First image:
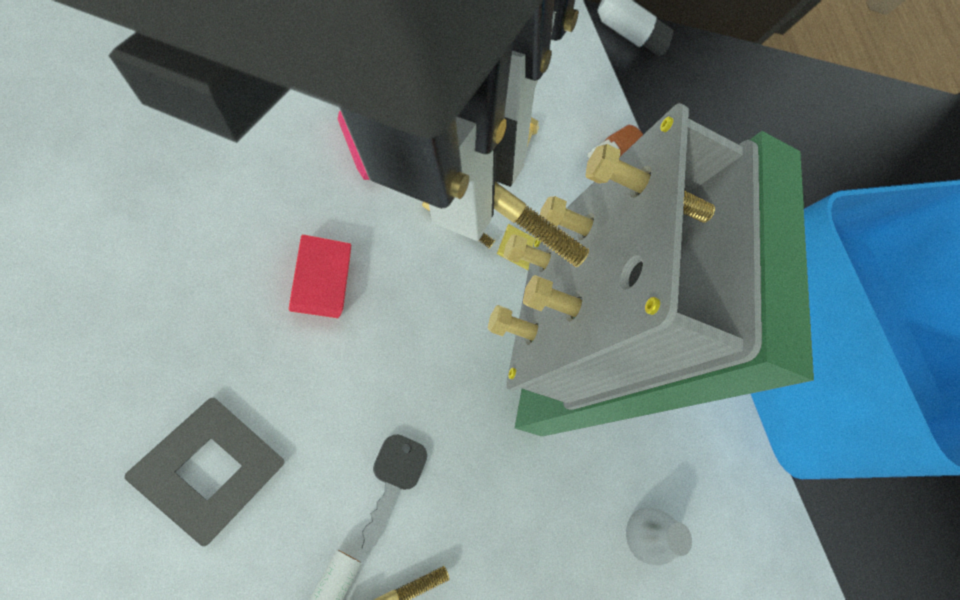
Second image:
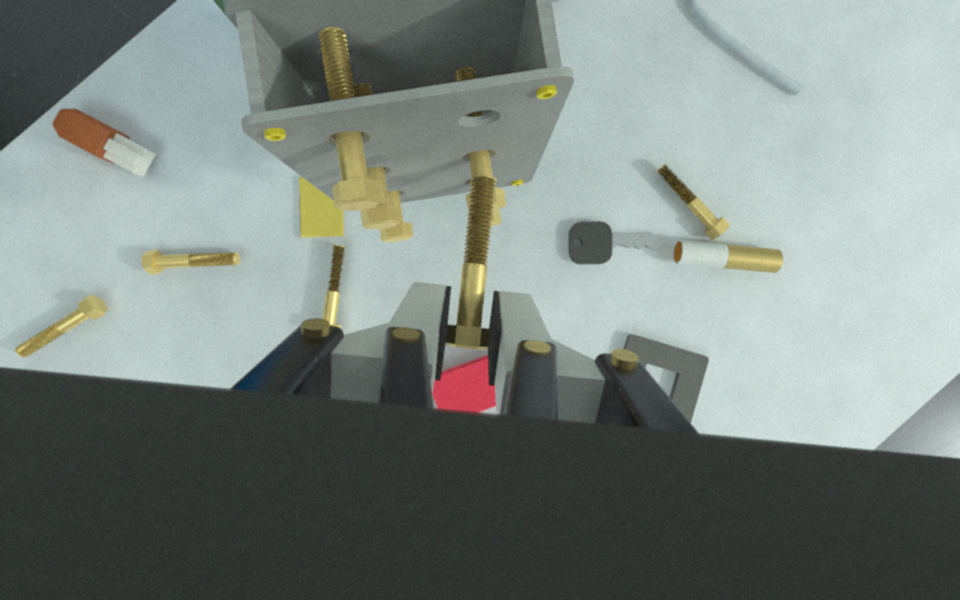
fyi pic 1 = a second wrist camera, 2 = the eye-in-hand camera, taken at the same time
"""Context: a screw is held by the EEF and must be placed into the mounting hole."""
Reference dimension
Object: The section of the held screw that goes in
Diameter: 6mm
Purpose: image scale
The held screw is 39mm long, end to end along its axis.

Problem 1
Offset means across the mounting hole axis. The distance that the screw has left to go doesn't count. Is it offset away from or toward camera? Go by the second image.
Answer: Away
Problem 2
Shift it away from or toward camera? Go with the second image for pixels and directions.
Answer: Toward
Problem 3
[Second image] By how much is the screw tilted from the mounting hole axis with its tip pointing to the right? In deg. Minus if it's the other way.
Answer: 14.8
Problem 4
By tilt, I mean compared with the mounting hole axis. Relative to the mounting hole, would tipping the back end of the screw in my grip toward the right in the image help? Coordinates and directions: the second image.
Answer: Yes
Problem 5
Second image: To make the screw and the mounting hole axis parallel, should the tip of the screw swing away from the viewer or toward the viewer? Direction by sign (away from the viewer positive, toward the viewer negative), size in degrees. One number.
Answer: -2.0
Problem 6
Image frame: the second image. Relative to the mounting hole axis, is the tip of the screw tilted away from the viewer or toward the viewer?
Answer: Away
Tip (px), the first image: (582, 258)
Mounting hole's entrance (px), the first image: (631, 272)
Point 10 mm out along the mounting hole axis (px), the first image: (598, 258)
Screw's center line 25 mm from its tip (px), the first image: (504, 202)
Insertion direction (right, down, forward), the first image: [0.91, 0.33, 0.26]
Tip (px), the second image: (484, 177)
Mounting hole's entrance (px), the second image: (479, 118)
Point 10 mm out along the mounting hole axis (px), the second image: (486, 162)
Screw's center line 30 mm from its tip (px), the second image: (470, 307)
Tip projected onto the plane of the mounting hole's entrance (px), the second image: (475, 125)
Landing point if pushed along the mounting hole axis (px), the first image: (622, 274)
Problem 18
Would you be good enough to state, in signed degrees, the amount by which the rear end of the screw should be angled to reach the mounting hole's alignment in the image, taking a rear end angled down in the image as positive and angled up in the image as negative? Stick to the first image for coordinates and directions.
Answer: +12.8°
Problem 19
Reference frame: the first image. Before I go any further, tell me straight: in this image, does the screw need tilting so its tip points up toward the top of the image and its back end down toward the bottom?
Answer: Yes
